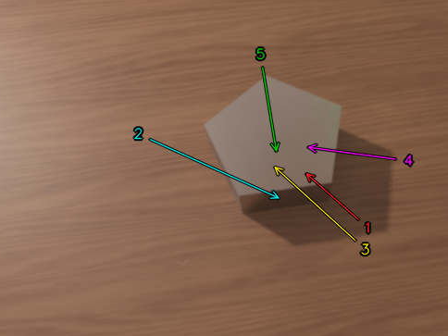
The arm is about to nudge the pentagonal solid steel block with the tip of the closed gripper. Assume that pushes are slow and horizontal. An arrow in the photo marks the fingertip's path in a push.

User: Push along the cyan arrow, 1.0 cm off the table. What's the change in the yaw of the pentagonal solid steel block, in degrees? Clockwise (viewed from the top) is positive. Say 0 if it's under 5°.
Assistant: -42
